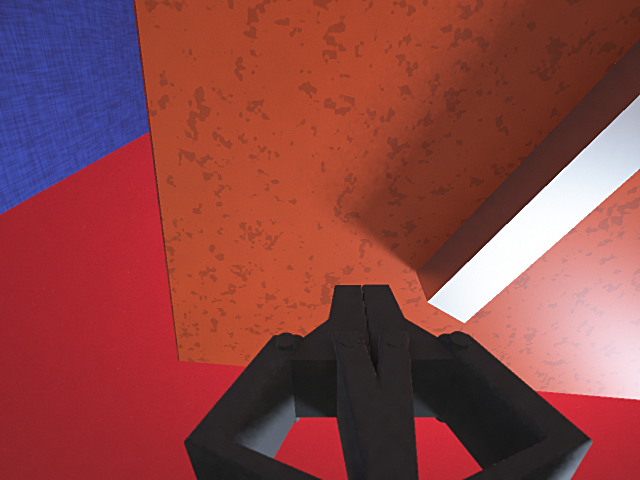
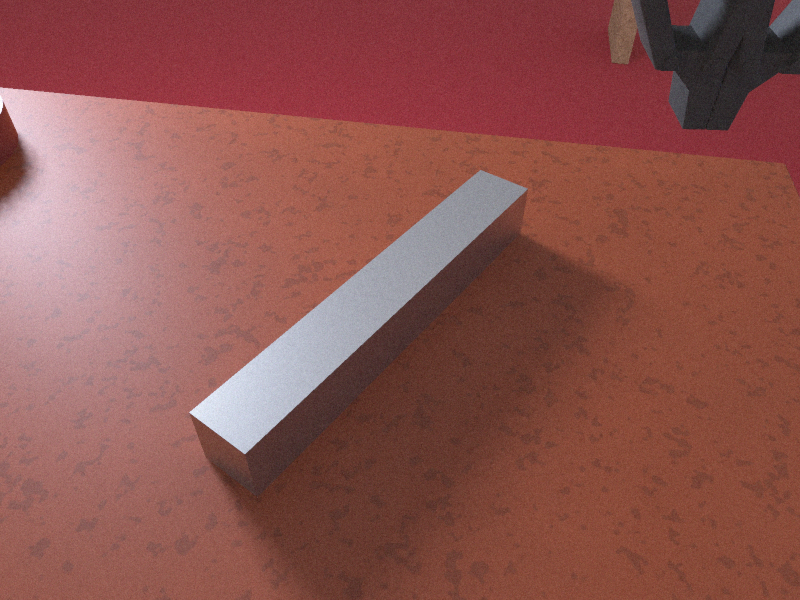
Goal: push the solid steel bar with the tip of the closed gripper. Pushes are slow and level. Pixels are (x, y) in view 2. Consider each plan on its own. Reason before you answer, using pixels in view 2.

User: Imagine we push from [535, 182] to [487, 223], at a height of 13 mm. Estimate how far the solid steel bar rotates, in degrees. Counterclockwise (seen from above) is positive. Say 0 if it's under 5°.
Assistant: Center of mass: [388, 304]
The line of the push goes through the center of mass.
That leaves almost no lever to turn it.
Answer: 0

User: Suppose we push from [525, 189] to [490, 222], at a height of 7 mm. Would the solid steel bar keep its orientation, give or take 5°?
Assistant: Center of mass: [388, 304]
The line of the push goes through the center of mass.
That leaves almost no lever to turn it.
Answer: Yes.

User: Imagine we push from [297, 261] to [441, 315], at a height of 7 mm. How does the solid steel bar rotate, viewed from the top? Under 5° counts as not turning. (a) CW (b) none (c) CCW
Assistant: Center of mass: [388, 304]
Looking along the push, its line passes 12 mm left of the center of mass.
Pushing on the left turns it clockwise.
Answer: a

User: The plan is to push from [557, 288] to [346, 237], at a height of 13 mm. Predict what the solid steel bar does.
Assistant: Center of mass: [388, 304]
Looking along the push, its line passes 39 mm right of the center of mass.
Pushing on the right turns it counterclockwise.
Answer: It slides, and turns counterclockwise by about 40° (seen from above).

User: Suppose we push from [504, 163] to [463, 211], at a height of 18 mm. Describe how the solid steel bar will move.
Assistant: Center of mass: [388, 304]
The line of the push goes through the center of mass.
That leaves almost no lever to turn it.
Answer: It slides along with almost no turn.
